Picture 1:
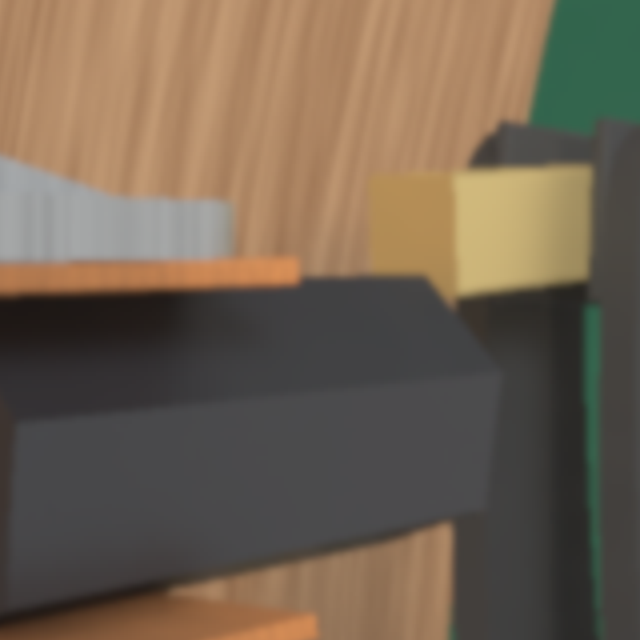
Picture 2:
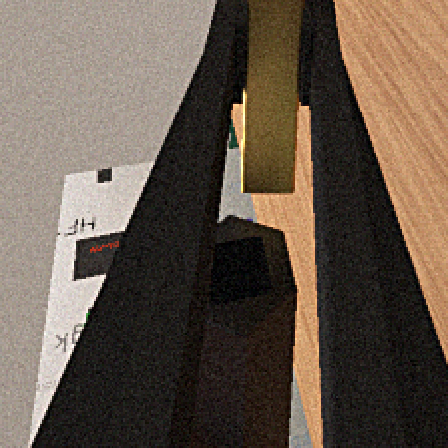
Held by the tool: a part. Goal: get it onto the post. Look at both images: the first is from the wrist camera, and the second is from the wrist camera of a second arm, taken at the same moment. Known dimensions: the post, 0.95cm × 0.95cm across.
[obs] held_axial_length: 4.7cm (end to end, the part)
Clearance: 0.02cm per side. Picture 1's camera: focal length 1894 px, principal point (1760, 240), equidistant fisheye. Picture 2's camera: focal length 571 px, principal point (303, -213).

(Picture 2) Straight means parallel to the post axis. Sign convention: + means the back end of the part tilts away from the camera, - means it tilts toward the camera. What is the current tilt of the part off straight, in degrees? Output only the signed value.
+3
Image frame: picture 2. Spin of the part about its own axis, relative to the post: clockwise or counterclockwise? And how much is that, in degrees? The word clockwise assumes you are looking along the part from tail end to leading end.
13 degrees clockwise
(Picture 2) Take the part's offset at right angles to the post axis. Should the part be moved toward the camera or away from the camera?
away from the camera
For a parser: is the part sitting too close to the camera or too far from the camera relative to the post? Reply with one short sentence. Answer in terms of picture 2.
It is too close to the camera.
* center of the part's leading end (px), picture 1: (409, 409)
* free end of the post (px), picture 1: (412, 235)
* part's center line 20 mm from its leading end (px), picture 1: (228, 431)
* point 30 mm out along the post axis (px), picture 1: (141, 261)
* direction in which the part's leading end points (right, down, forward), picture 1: [0.00, 0.00, 1.00]
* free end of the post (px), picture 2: (268, 172)
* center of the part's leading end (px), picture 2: (237, 268)
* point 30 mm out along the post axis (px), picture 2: (261, 318)
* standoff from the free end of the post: 6.5 mm
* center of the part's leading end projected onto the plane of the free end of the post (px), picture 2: (238, 231)
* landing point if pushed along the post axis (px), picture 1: (460, 397)
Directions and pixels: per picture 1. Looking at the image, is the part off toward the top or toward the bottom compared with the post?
It's off toward the bottom of the image.
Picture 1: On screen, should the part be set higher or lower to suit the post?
higher
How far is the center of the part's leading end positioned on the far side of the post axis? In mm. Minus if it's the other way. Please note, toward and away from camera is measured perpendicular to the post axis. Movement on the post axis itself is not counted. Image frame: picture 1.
-2.8
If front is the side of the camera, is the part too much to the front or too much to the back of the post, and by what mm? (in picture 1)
Too much to the front, 2.8 mm.
